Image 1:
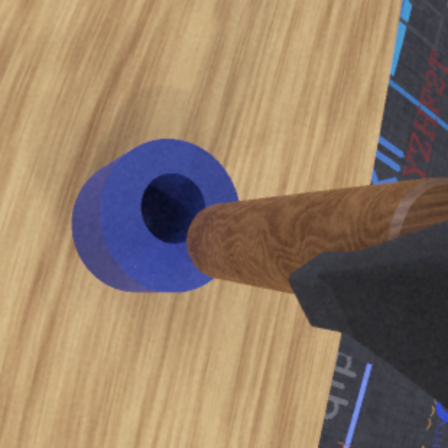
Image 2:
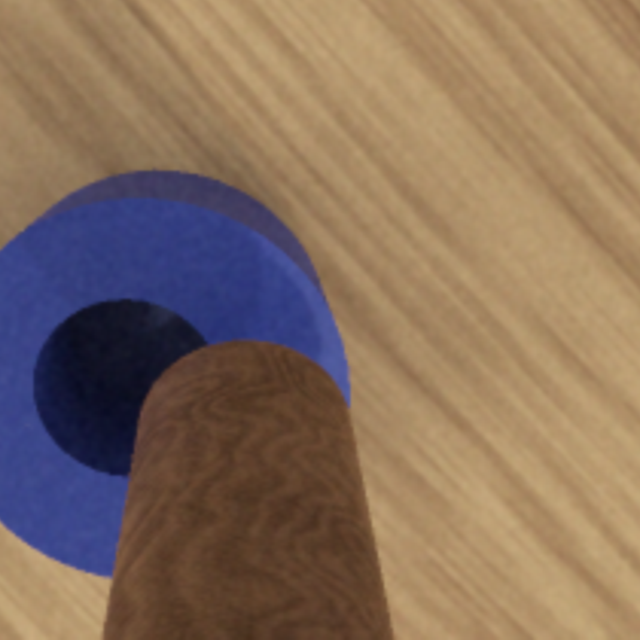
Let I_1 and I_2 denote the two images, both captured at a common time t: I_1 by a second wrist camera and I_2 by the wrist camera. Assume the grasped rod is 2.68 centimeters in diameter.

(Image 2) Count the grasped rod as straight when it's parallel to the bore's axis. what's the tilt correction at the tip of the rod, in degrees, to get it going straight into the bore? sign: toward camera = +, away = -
-9°

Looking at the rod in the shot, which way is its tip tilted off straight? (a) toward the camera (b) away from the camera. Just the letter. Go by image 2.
a

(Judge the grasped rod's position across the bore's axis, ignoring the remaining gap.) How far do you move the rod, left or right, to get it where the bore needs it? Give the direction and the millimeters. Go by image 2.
16.4 mm left

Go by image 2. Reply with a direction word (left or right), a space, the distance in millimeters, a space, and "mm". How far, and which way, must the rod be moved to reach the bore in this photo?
left 16.4 mm

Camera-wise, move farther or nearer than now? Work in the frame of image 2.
Farther
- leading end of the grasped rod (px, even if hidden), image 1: (221, 241)
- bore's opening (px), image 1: (174, 208)
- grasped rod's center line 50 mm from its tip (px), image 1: (283, 243)
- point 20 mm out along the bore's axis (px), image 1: (197, 201)
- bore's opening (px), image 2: (127, 389)
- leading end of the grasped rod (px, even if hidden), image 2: (245, 429)
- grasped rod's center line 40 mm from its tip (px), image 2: (247, 603)
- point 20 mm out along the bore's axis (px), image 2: (114, 429)
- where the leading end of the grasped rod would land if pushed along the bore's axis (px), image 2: (244, 388)
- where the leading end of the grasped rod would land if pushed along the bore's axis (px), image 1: (195, 245)
